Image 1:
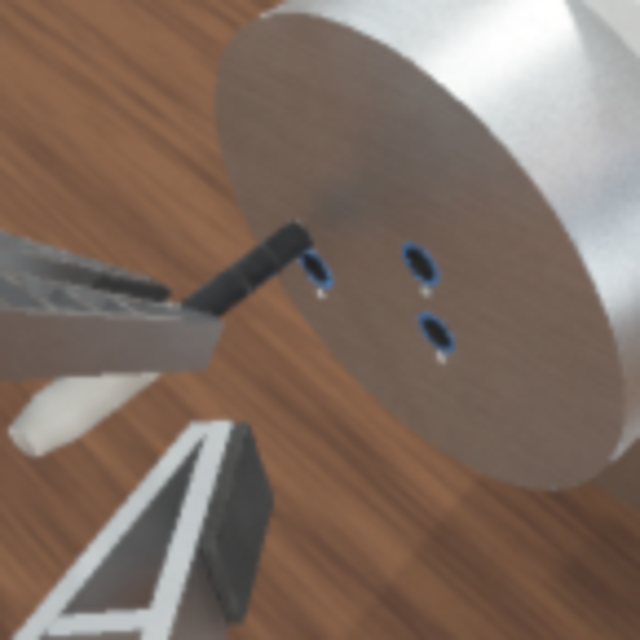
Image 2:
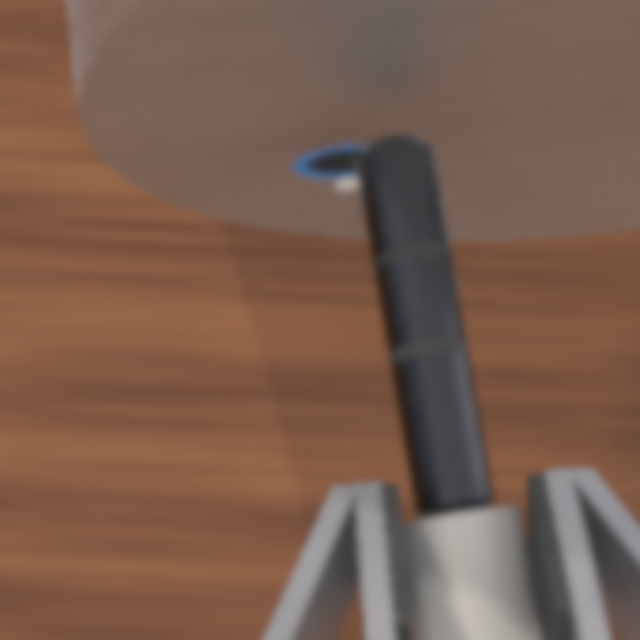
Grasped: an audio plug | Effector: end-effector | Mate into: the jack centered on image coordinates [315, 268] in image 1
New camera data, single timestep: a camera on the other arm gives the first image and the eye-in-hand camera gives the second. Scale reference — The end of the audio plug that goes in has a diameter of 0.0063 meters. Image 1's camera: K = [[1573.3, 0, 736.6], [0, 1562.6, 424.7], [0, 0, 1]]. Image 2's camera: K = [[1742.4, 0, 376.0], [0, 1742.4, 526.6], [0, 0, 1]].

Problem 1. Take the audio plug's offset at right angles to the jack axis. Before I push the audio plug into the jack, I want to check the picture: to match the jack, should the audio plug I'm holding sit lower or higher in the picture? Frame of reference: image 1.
lower
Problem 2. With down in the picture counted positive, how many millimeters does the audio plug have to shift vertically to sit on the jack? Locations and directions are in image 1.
6.7 mm
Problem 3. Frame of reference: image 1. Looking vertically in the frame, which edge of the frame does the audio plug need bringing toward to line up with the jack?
The bottom edge
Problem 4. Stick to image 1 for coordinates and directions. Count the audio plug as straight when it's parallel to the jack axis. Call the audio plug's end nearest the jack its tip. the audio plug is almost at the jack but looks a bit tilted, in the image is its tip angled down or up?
its tip is angled up.
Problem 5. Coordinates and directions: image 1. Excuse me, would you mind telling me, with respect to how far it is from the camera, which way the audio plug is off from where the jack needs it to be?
Too near the camera
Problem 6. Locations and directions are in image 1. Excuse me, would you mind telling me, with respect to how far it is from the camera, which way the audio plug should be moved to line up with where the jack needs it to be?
Farther from the camera
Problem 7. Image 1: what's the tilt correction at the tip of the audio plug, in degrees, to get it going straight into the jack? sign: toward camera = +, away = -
+2.5°
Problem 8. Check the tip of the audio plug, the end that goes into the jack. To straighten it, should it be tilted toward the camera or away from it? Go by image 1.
Toward the camera
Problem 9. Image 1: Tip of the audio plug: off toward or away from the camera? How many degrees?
Away, 2.5°
